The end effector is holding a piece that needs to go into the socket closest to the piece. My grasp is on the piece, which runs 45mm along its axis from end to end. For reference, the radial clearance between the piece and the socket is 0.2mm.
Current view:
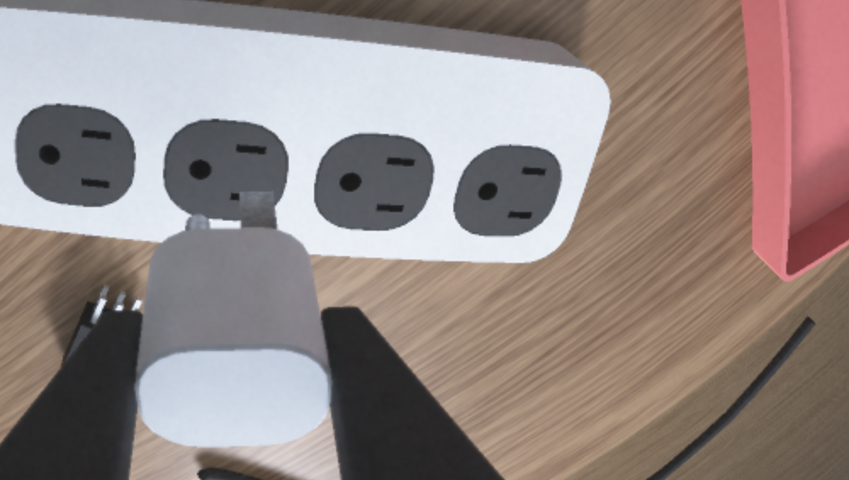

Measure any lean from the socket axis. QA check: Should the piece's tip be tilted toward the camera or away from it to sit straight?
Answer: The tip should be tilted 1.9° away from the camera.

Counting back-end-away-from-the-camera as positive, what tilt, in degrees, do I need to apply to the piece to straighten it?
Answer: -1.9 degrees

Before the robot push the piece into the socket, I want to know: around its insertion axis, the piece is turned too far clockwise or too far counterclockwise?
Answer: Too far counterclockwise

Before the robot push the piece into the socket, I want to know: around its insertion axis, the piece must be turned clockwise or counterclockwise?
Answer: Clockwise

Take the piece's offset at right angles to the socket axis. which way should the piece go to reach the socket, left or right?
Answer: left

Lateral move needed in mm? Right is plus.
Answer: -1 mm

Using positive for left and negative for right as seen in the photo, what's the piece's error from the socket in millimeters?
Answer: -1 mm

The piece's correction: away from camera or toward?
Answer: Away from the camera.
